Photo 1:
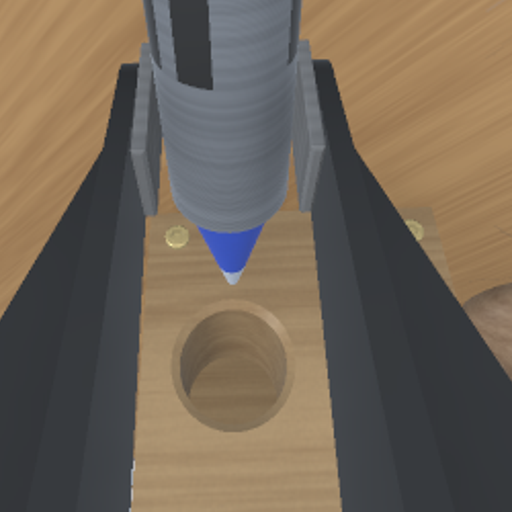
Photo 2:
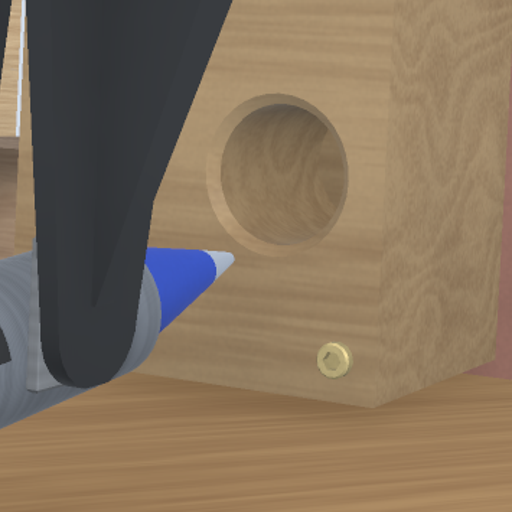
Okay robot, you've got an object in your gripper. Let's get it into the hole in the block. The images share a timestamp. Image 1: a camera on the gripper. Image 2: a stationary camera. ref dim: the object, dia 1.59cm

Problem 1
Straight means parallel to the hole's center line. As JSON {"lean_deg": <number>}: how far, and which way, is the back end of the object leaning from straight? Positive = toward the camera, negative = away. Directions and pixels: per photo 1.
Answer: {"lean_deg": -5}
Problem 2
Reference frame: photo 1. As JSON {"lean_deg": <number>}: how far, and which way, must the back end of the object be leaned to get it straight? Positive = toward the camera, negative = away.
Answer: {"lean_deg": 5}
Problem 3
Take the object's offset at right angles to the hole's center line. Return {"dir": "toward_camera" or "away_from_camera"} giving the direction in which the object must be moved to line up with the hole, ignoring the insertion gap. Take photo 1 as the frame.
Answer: {"dir": "toward_camera"}
